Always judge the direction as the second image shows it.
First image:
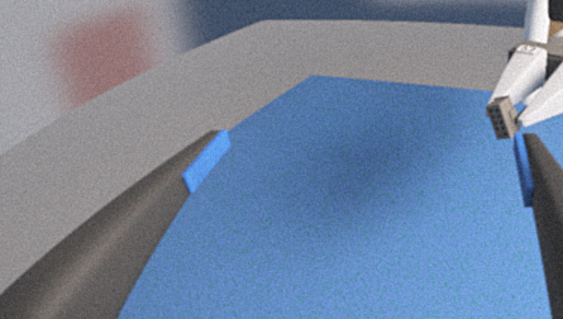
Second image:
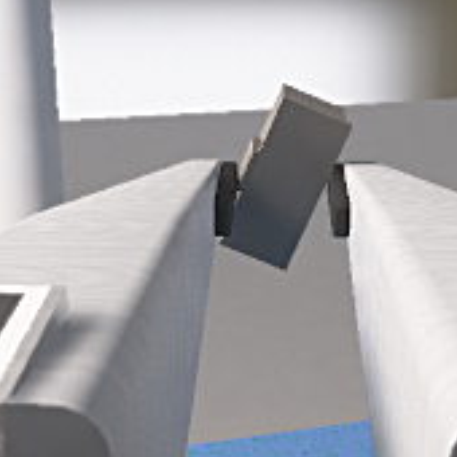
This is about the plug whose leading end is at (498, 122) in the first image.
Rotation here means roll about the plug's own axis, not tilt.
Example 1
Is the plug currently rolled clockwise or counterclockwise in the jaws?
Clockwise
